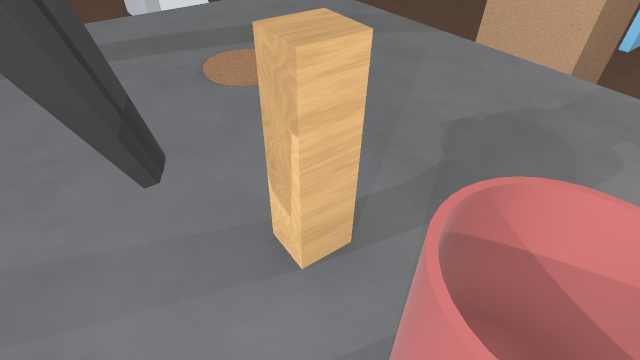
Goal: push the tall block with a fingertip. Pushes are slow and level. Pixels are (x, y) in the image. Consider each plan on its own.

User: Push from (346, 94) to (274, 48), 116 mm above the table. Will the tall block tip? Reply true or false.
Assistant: true

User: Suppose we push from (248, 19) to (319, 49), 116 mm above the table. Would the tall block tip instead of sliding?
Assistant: Yes
